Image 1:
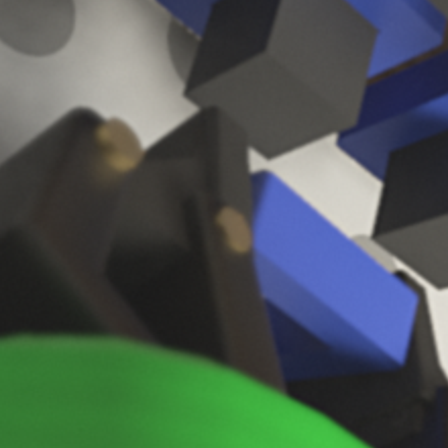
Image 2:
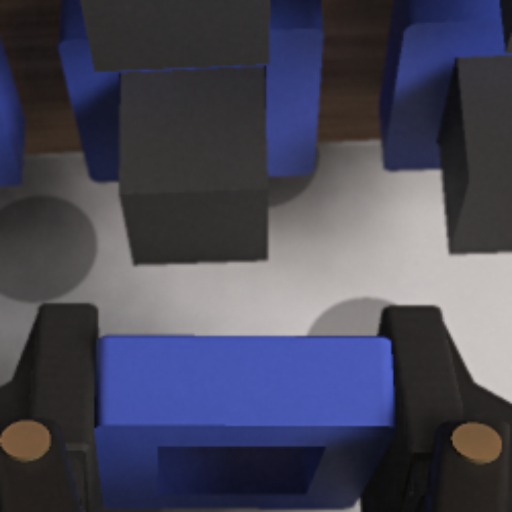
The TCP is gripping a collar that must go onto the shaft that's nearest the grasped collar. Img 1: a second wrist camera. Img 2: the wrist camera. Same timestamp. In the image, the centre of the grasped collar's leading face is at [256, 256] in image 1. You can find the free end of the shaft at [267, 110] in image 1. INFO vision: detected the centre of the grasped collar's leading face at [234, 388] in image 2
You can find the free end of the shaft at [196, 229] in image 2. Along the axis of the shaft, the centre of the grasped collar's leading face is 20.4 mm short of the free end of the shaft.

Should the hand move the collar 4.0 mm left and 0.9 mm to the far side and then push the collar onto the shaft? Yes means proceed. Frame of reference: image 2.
No. Twist the collar 5° counterclockwise, as seen from its back end. Then make that move, and guide it straight on.
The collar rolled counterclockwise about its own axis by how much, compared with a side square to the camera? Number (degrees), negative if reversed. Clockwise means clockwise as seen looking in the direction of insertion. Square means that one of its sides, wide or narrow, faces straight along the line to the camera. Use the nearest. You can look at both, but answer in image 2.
-4
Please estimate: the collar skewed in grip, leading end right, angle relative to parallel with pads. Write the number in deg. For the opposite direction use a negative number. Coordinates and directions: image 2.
0
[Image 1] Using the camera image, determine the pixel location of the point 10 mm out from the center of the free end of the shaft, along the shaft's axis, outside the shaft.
[249, 172]
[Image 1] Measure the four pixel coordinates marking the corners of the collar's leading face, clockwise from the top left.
[97, 215], [267, 165], [422, 298], [248, 325]
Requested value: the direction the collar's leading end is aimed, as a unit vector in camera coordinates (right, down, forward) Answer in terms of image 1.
[0.28, -0.86, 0.42]
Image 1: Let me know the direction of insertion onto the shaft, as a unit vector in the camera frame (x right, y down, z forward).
[0.26, -0.86, 0.44]
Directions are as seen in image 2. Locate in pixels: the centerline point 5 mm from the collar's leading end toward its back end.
[235, 432]
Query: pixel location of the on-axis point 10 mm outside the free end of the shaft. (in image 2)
[197, 307]
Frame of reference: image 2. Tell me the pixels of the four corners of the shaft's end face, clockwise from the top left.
[118, 194], [268, 188], [267, 261], [133, 265]
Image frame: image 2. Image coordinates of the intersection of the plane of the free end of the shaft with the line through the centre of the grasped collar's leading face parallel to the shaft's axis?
[231, 224]
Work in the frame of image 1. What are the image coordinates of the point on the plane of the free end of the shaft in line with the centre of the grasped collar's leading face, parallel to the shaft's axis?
[292, 125]
